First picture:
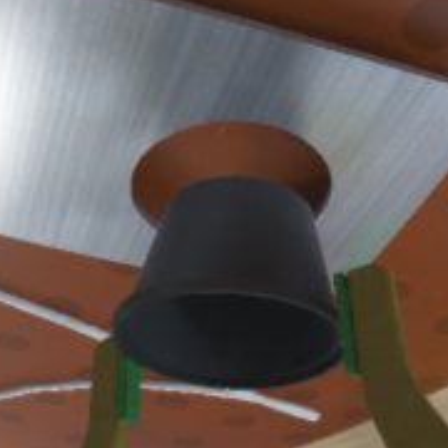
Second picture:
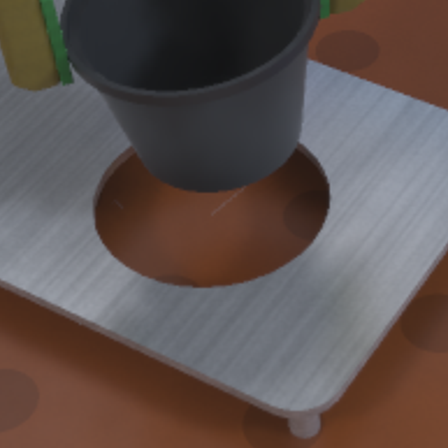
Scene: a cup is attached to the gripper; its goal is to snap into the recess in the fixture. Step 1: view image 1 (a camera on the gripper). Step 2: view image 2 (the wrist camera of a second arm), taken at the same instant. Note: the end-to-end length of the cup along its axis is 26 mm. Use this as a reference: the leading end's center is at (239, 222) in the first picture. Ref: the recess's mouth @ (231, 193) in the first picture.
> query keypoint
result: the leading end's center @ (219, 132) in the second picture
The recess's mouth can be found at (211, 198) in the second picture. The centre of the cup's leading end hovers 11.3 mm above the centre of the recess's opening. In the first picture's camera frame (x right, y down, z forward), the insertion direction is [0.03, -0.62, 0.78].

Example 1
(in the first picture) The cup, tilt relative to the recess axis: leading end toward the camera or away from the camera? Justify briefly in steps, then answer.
Leading end at (239, 222)
20 mm back along its center line: (232, 315)
If it were straight, that would be at (241, 313)
The difference has a component of 2.3 px away from the camera
At about 2.82 px/mm, that's 2.3 / 2.82 = 0.8 mm
Its tail end leans asin(0.8 / 20) = 2° that way, so its leading end points toward the camera
So: Toward
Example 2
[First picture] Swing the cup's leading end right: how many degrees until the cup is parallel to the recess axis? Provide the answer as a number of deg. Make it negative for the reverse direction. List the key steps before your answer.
Leading end at (239, 222)
20 mm back along its center line: (232, 315)
If it were straight, that would be at (241, 313)
The difference has a component of 8.8 px left
At about 5.82 px/mm, that's 8.8 / 5.82 = 1.5 mm
Its tail end leans asin(1.5 / 20) = 4° that way, so its leading end points right
So: -4
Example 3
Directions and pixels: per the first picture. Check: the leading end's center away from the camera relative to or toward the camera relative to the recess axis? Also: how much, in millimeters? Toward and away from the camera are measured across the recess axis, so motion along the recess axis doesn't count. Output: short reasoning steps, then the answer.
The first picture: leading end at (239, 222), recess at (231, 193)
The second picture: leading end at (219, 132), recess at (211, 198)
Let g be the gap along the axis, d the offset away from the first picture's camera, and s the offset to the right in the first picture
s ≈ 1.5 mm
In the first picture it looks 5.6 mm out along the axis: 0.77 g + 0.64 d = 5.6
In the second picture it looks 10.9 mm out along the axis: 0.72 g - 0.66 d - 0.22 s = 10.9
Solving: g = 11.2 mm, d = -4.8 mm
So: 4.8 mm toward
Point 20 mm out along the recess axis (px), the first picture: (232, 274)
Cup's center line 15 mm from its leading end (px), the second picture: (203, 63)
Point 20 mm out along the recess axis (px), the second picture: (199, 110)
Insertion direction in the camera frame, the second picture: [0.01, 0.59, 0.80]
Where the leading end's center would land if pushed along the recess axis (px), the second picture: (225, 180)
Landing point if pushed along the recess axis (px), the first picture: (238, 177)
